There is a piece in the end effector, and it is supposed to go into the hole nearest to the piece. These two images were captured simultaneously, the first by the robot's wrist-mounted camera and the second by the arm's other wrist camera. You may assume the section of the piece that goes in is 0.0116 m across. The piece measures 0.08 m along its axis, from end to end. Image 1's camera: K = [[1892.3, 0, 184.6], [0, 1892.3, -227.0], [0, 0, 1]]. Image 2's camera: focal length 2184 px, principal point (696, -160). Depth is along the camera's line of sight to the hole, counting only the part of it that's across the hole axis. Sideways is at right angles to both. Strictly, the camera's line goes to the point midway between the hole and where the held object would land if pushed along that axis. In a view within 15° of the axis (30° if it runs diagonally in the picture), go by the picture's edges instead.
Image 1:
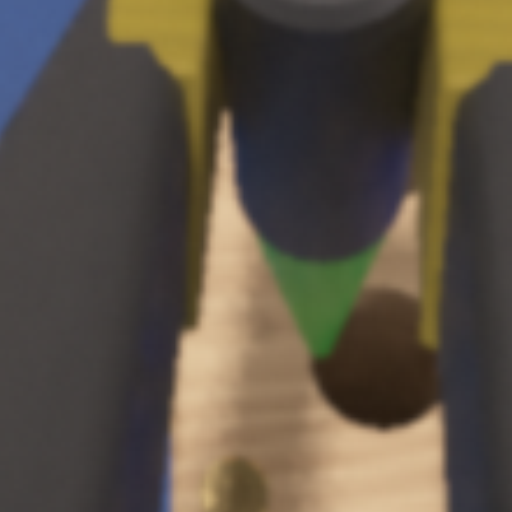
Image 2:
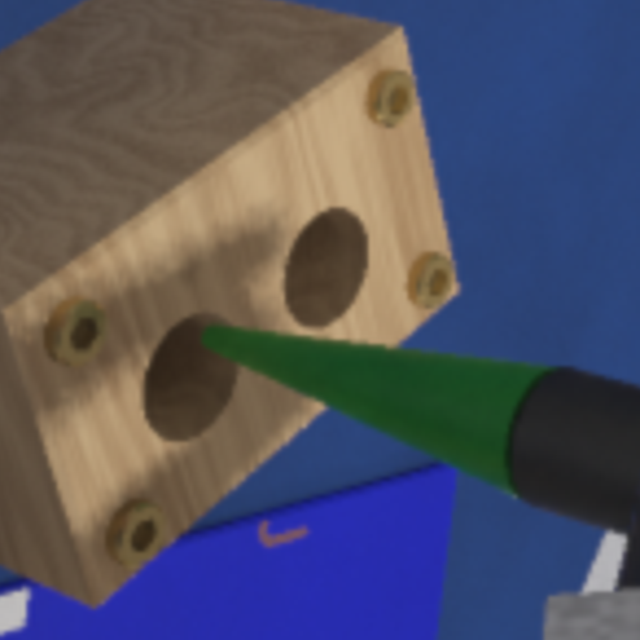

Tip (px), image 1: (318, 343)
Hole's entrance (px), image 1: (380, 357)
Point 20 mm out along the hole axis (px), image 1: (391, 298)
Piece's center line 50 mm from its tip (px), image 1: (320, 131)
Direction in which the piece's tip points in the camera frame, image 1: [0.06, 0.53, 0.84]
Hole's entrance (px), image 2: (192, 377)
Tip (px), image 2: (210, 336)
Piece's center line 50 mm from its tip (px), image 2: (637, 461)
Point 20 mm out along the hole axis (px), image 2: (341, 430)
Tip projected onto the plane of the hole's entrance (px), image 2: (183, 327)
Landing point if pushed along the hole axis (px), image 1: (318, 353)
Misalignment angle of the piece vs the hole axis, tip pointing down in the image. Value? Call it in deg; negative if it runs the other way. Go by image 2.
1.8
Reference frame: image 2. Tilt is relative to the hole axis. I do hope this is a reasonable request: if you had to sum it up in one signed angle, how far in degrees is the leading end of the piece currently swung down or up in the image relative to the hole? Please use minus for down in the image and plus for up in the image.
-1.8°
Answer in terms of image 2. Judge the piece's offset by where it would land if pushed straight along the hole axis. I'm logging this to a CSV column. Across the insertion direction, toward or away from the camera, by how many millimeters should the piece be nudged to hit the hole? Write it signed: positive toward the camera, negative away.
-3.8
